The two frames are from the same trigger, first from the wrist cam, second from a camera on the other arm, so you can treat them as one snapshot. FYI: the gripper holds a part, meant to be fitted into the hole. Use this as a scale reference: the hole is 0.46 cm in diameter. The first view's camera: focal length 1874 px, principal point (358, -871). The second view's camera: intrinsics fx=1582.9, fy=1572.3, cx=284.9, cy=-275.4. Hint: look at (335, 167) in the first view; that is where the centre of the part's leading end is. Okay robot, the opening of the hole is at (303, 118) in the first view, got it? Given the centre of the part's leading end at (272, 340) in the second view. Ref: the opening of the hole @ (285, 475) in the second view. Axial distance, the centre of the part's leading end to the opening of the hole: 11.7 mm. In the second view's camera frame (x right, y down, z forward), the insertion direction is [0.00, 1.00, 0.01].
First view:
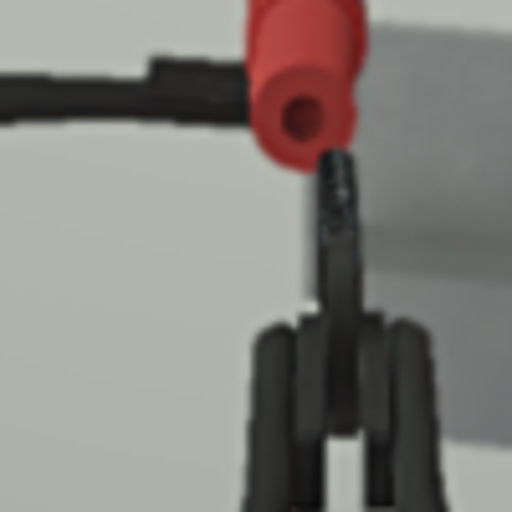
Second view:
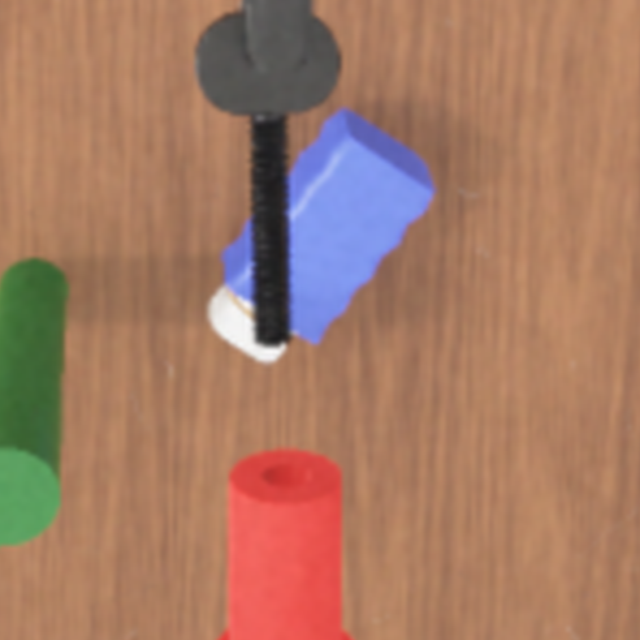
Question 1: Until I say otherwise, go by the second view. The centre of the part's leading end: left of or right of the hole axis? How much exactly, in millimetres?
Left, 1 mm
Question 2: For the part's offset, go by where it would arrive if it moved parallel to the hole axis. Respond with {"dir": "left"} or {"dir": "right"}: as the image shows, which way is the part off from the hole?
{"dir": "left"}
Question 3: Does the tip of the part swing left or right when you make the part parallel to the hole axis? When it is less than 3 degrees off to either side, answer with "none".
none
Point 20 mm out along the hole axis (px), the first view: (300, 227)
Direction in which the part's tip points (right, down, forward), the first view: [-0.03, 0.06, 1.00]
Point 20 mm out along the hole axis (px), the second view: (286, 265)
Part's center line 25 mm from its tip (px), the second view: (267, 81)
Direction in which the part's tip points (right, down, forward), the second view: [0.02, 1.00, 0.00]
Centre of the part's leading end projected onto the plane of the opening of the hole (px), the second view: (272, 460)
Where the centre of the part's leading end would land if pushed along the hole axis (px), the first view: (334, 107)
